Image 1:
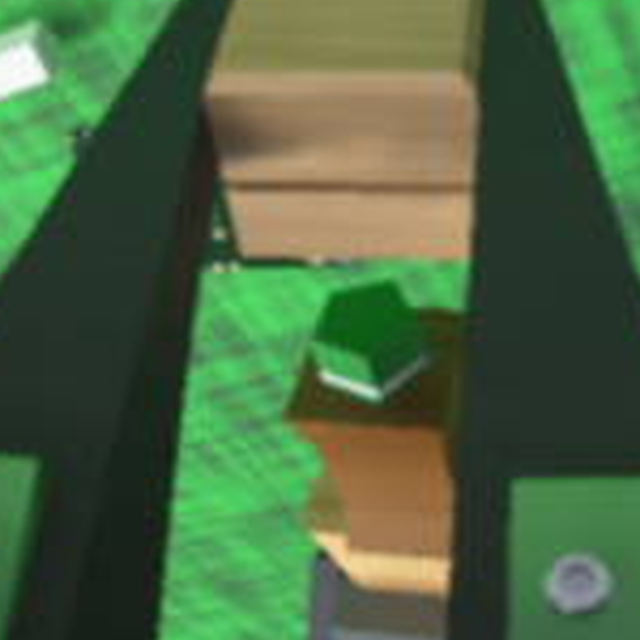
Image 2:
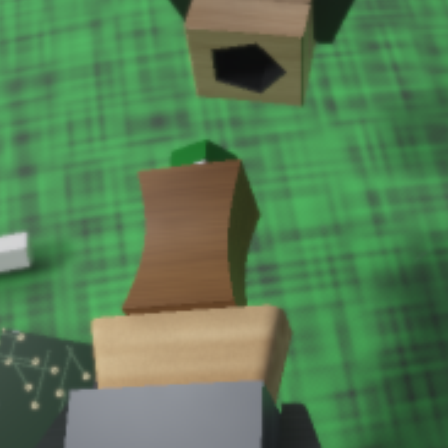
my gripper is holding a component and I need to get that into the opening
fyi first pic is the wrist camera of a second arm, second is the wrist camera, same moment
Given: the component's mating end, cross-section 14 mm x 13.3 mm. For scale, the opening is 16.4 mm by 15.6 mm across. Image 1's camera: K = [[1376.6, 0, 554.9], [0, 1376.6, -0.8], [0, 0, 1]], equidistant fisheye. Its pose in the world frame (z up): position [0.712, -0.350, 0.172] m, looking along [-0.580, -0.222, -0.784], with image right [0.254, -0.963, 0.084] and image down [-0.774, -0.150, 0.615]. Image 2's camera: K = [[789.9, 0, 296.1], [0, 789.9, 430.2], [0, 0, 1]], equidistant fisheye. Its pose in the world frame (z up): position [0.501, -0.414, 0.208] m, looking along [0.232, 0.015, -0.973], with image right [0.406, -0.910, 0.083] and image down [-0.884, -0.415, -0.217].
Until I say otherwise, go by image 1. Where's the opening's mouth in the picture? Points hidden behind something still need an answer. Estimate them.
[376, 178]
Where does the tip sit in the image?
[362, 317]
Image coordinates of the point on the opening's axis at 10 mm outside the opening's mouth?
[384, 240]
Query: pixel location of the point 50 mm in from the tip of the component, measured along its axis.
[446, 539]
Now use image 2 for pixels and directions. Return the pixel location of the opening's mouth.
[246, 68]
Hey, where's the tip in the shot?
[204, 159]
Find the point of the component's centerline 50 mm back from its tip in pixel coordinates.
[188, 380]
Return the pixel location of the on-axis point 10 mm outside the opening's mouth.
[237, 101]
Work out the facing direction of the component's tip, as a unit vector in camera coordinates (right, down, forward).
[0.01, -0.95, 0.30]
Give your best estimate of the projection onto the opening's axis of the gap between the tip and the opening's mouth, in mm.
25.2 mm
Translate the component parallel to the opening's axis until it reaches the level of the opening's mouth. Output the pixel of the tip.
[227, 70]
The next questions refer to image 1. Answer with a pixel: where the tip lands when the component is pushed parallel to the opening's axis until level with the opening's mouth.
[337, 169]
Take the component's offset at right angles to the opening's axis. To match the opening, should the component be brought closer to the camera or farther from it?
Closer
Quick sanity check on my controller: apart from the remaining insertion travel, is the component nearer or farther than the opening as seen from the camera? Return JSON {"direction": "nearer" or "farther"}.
{"direction": "farther"}
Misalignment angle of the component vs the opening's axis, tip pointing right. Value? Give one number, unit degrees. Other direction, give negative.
-7
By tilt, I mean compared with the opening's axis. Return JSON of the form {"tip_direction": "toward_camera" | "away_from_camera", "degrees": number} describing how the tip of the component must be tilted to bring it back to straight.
{"tip_direction": "toward_camera", "degrees": 4}
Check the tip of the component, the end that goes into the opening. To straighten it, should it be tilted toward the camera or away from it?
Toward the camera
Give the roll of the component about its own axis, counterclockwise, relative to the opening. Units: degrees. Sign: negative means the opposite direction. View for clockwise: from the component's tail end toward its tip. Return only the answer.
8
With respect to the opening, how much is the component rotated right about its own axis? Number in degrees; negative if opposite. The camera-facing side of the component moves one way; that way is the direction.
-8
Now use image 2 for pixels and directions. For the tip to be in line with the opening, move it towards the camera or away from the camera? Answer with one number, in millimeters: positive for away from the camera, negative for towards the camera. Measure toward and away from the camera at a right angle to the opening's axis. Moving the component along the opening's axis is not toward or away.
-2.2
